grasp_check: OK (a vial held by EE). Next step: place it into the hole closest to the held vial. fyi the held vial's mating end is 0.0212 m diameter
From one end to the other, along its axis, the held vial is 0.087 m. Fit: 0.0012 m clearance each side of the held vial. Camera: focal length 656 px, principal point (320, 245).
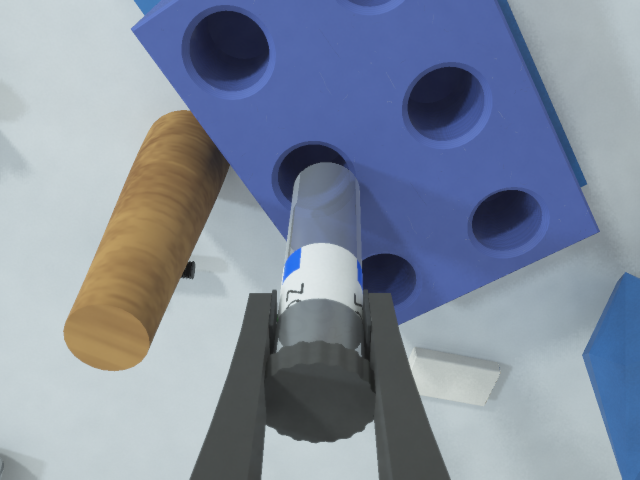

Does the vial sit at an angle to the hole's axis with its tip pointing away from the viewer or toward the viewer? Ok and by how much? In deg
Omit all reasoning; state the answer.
6° toward
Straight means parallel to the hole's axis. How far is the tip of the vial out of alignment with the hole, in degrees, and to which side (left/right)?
2 degrees, right
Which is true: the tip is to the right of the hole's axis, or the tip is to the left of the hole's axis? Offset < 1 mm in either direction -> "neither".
right
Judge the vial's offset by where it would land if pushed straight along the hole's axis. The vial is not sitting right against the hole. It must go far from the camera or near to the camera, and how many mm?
Near to the camera, by 1.6 mm.
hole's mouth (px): (313, 180)
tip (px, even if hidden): (326, 189)
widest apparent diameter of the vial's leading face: 59 px
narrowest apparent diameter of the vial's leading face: 50 px
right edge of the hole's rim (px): (350, 180)
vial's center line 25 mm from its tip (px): (324, 235)
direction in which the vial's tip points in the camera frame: [0.03, -0.60, 0.80]
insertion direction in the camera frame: [0.00, -0.51, 0.86]
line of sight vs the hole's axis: 25°
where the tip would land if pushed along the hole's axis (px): (326, 185)
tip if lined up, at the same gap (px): (313, 185)
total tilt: 6°
